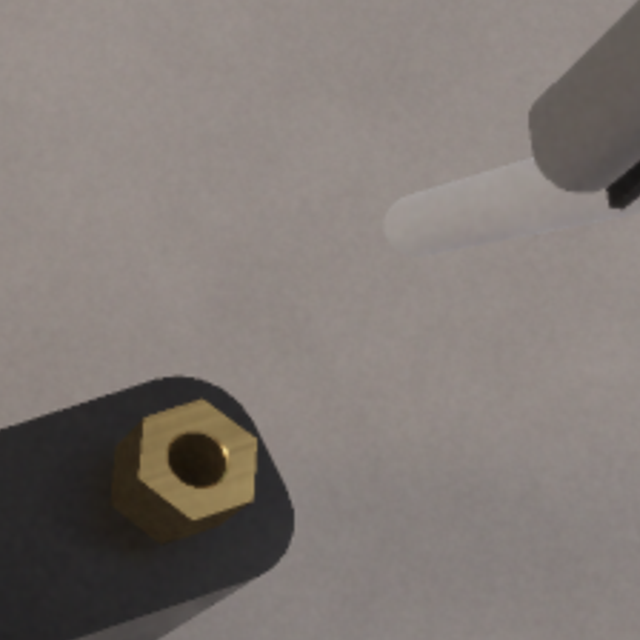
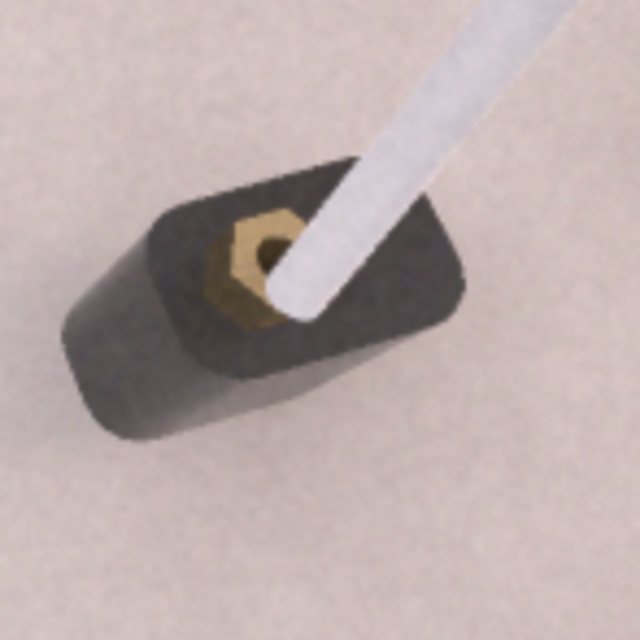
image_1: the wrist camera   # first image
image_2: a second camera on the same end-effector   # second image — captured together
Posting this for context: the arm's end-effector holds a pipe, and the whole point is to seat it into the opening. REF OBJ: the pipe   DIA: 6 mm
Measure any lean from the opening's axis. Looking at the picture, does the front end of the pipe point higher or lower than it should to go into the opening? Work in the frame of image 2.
lower
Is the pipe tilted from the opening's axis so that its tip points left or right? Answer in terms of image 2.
left
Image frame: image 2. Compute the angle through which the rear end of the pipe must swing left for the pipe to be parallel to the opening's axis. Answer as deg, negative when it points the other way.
9
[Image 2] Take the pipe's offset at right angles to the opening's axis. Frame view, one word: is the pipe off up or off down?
down
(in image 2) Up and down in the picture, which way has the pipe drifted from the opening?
Down
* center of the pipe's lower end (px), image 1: [417, 225]
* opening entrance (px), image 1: [198, 458]
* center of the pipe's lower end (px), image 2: [293, 295]
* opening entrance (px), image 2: [282, 259]
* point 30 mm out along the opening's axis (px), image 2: [390, 176]
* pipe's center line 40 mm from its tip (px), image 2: [512, 23]
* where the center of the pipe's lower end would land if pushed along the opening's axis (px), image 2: [195, 362]
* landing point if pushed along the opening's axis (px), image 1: [293, 339]
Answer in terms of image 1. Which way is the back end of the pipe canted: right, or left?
It's canted left.
